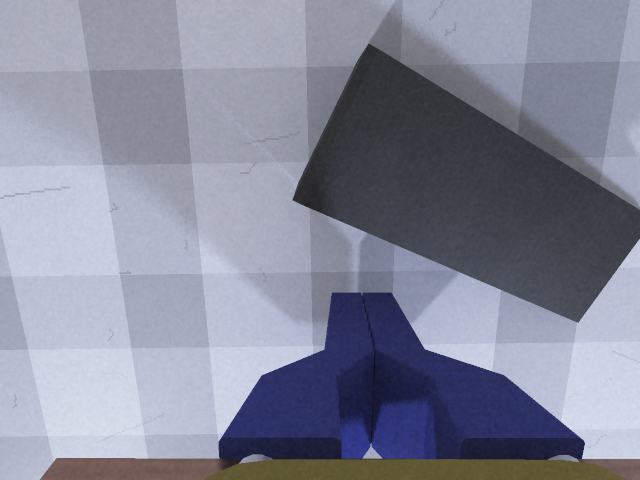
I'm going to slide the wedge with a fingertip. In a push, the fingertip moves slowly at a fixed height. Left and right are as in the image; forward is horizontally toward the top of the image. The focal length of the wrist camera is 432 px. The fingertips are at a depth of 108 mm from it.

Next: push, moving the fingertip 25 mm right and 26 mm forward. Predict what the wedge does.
It slides, and turns counterclockwise by about 25° (seen from above).

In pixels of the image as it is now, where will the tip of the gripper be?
(472, 232)

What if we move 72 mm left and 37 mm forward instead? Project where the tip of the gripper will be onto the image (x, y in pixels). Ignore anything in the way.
(47, 185)

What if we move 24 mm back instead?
(358, 414)
